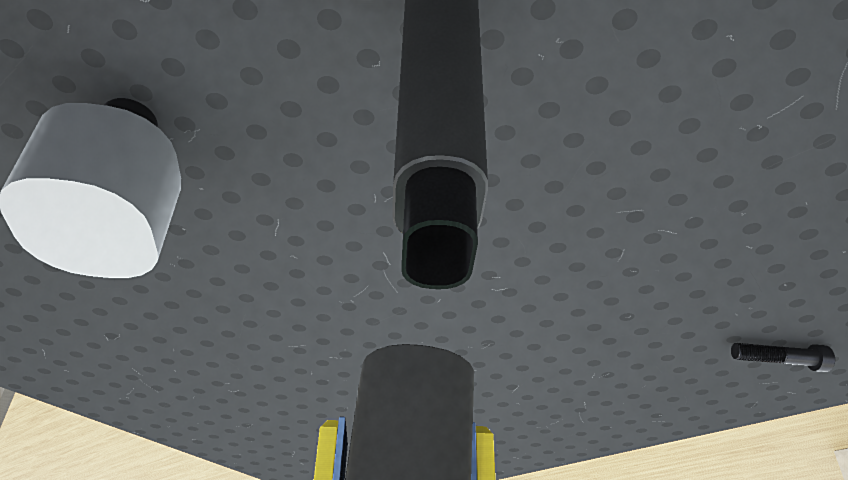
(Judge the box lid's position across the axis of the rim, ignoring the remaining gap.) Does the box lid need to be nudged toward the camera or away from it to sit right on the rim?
Away from it
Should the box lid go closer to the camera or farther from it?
Farther
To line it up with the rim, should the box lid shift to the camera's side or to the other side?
the other side
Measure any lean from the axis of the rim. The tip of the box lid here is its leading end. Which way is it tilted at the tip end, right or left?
right
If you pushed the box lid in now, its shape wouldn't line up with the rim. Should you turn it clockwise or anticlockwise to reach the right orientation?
Turn it anticlockwise.
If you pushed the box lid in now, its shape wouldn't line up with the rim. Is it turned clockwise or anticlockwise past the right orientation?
It's turned clockwise past it.
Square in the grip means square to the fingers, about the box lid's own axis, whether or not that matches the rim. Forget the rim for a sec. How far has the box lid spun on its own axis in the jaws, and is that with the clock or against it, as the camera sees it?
5.7 degrees with the clock
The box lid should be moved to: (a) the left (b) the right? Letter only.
b
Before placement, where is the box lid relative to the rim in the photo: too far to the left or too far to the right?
It's too far to the left.
